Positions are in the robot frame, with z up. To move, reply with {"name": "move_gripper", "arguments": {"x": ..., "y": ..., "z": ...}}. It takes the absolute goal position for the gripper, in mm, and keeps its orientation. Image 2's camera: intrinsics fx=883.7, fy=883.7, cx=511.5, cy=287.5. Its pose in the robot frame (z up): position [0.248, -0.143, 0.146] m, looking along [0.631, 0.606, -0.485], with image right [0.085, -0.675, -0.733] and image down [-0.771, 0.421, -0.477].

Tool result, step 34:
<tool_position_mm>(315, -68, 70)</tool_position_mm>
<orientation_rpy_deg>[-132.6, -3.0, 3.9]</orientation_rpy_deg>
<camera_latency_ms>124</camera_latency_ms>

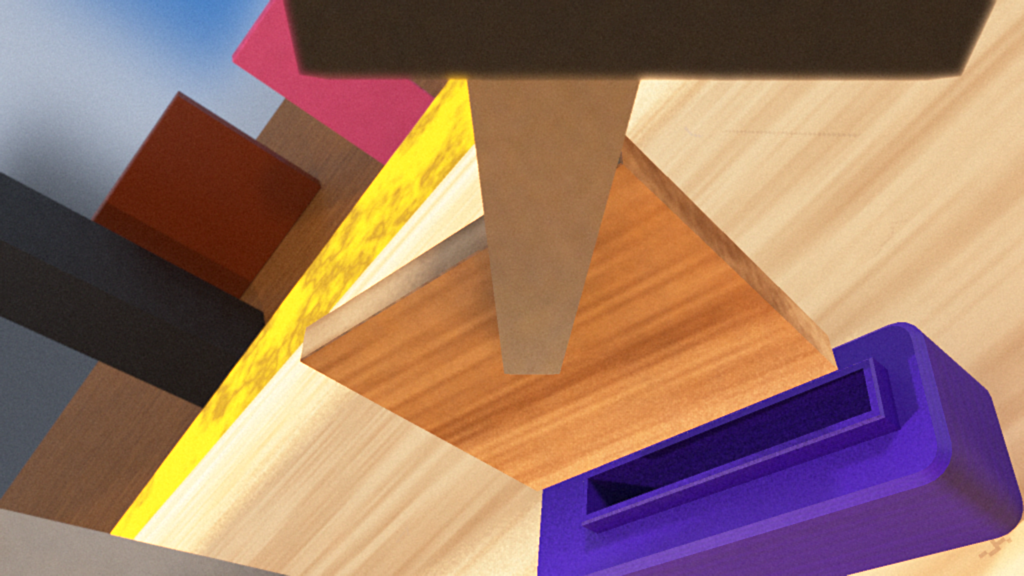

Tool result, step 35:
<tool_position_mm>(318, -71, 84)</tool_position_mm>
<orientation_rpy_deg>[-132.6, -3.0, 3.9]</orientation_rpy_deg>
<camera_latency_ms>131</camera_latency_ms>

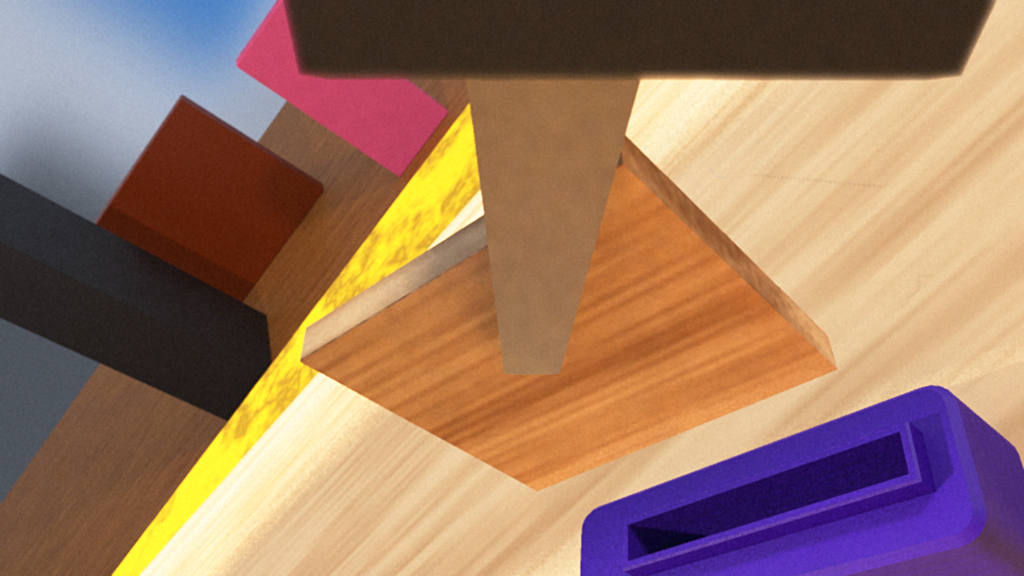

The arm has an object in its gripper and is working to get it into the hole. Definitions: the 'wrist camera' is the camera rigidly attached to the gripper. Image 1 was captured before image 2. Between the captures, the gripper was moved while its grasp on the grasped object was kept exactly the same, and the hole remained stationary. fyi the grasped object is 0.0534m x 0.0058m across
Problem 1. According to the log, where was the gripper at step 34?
(315, -68, 70)

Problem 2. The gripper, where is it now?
(318, -71, 84)

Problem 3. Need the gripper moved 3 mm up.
{"name": "move_gripper", "arguments": {"x": 318, "y": -71, "z": 87}}
